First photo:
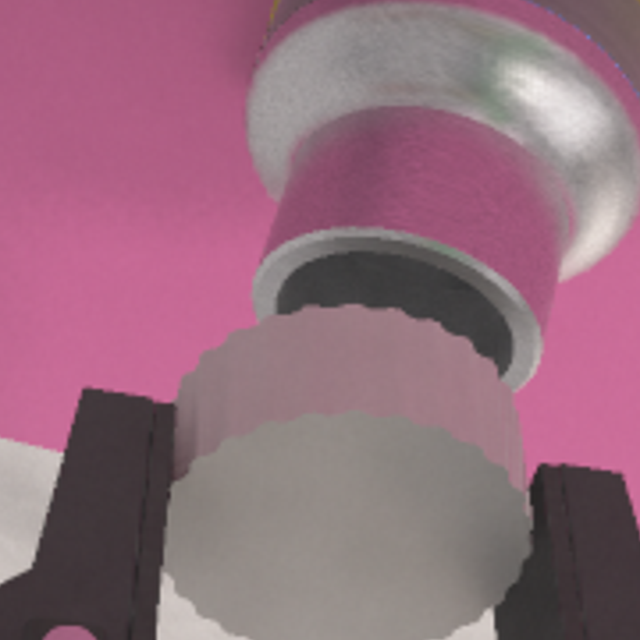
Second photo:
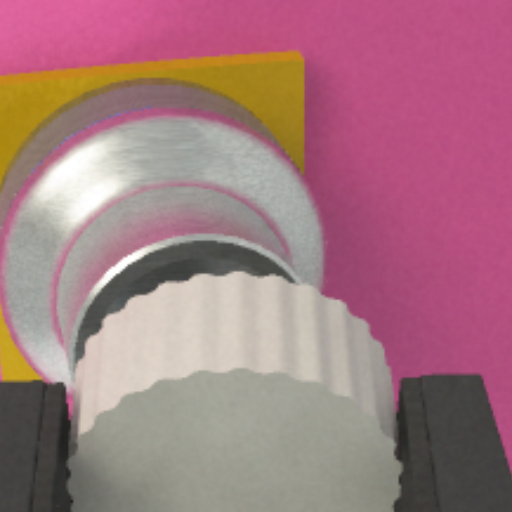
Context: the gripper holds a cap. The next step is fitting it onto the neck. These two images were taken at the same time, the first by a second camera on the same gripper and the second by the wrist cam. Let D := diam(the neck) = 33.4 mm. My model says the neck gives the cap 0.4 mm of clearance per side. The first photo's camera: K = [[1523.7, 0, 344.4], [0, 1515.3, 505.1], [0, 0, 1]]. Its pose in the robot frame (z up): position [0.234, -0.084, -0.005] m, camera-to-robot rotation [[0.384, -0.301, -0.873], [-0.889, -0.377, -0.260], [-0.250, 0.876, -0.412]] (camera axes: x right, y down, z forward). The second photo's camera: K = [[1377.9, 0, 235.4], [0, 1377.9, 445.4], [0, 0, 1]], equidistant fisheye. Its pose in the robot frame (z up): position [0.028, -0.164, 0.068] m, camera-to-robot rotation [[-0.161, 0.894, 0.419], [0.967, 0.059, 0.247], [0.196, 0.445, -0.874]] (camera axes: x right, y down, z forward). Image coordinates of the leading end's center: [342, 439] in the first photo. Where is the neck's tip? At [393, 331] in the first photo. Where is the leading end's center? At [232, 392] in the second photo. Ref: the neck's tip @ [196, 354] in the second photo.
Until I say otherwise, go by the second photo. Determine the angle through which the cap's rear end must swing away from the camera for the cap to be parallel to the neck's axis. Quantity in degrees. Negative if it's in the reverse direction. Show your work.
Leading end at [232, 392]
10 mm back along its center line: [233, 454]
If it were straight, that would be at [250, 434]
The difference has a component of 15.1 px away from the camera
At about 7.28 px/mm, that's 15.1 / 7.28 = 2.1 mm
Its rear end leans asin(2.1 / 10) = 12° that way, so its leading end points towards the camera
=> -12
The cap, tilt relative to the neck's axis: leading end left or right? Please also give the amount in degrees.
15° right
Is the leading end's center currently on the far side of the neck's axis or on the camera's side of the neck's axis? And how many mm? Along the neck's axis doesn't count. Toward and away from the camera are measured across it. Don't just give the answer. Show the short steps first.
The second photo: leading end at [232, 392], neck at [196, 354]
The first photo: leading end at [342, 439], neck at [393, 331]
Let g be the gap along the axis, d the offset away from the second photo's camera, and s the offset to the right in the second photo
s ≈ 2.4 mm
In the second photo it looks 5.9 mm out along the axis: 0.48 g + 0.87 d - 0.01 s = 5.9
In the first photo it looks 12.7 mm out along the axis: 0.82 g - 0.57 d + 0.12 s = 12.7
Solving: g = 14.4 mm, d = -1.1 mm
=> 1.1 mm to the camera's side
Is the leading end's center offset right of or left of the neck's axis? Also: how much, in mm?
2.4 mm right
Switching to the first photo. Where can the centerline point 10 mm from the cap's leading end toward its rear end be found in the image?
[343, 507]
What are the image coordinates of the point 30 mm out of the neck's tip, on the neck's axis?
[329, 562]
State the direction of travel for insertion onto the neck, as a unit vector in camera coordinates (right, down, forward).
[0.24, -0.85, 0.48]
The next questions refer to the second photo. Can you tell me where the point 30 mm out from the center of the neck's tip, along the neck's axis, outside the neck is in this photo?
[243, 476]
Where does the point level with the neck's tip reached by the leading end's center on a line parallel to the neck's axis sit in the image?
[211, 340]
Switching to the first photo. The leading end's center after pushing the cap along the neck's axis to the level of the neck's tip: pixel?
[372, 335]
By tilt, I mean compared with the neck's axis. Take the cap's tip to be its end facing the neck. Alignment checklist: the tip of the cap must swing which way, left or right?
right
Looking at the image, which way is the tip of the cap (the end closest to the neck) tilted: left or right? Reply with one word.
left
